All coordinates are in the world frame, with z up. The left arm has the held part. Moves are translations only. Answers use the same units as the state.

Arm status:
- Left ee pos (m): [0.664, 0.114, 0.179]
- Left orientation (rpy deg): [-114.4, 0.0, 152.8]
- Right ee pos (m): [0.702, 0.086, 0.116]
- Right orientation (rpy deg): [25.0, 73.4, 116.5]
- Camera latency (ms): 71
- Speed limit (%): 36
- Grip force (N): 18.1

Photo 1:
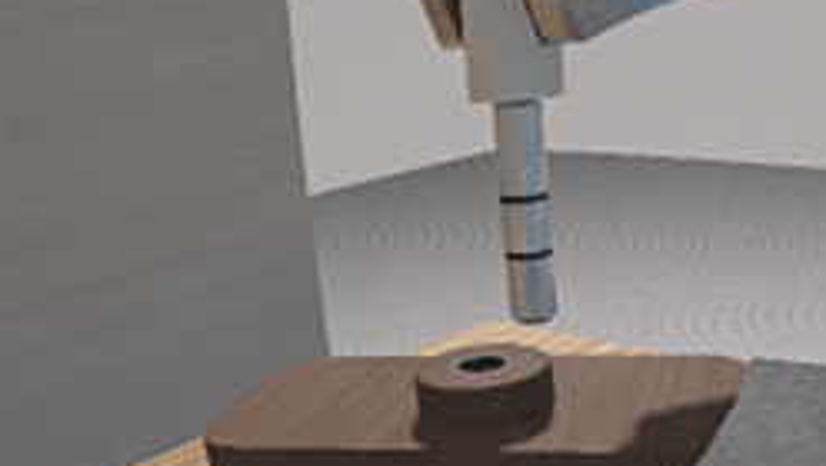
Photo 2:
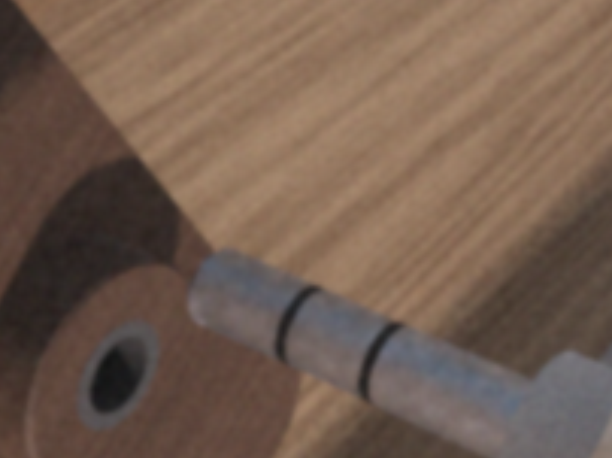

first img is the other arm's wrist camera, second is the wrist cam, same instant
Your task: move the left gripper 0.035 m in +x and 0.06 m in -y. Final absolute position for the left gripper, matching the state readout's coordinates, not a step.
[0.699, 0.054, 0.179]
